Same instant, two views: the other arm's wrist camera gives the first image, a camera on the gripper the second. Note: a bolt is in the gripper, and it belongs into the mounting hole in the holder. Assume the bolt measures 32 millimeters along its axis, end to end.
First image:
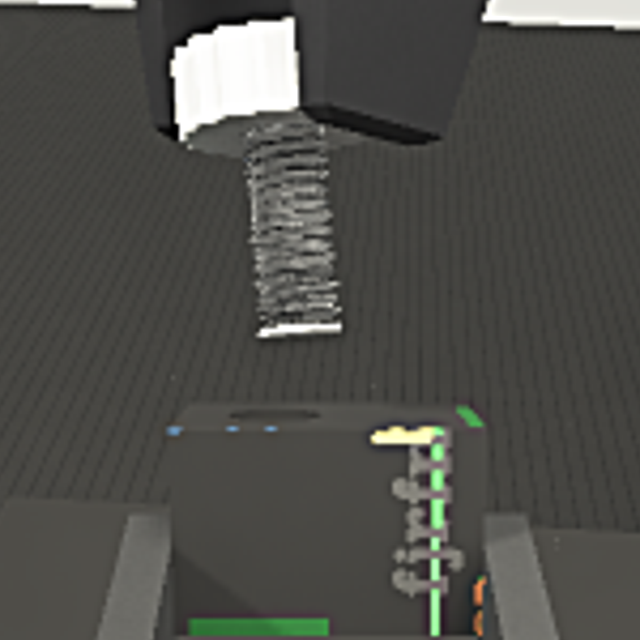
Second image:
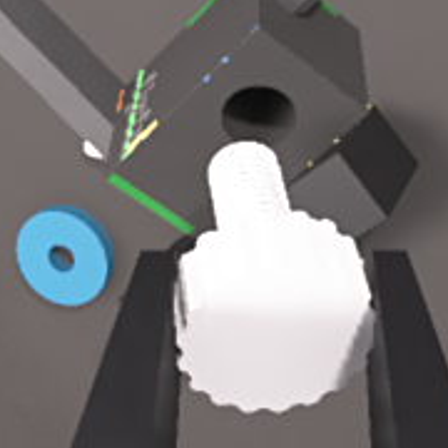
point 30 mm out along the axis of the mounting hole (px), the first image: x=272, y=152
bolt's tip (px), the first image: x=300, y=335
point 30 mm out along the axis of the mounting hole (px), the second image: x=256, y=255
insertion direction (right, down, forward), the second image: [0.00, -0.50, 0.87]
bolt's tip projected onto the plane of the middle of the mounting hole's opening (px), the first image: x=300, y=414
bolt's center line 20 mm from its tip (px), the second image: x=264, y=268
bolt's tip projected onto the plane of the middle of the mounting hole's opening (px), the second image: x=245, y=130
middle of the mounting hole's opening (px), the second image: x=258, y=117
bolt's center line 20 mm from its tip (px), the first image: x=285, y=161
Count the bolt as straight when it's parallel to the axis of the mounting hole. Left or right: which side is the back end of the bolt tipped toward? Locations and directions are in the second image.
Right
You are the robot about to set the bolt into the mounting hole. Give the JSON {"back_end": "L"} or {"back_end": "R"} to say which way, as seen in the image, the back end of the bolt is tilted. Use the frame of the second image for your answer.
{"back_end": "R"}
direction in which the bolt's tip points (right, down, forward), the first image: [0.08, 0.99, 0.08]
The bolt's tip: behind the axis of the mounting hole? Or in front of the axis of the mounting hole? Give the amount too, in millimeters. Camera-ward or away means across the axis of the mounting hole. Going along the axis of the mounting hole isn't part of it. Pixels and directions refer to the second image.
2.4 mm behind
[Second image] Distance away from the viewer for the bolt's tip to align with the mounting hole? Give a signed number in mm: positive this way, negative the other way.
-2.4
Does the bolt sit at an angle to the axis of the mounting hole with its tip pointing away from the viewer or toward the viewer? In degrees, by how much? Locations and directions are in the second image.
1° toward
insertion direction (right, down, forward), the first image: [0.00, 0.98, 0.21]
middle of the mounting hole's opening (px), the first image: x=274, y=414
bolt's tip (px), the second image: x=243, y=169
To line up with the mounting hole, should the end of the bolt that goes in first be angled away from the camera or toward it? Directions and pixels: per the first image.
away
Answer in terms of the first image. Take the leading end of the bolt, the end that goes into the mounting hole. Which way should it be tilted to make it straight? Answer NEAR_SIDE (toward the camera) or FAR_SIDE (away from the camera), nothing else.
FAR_SIDE
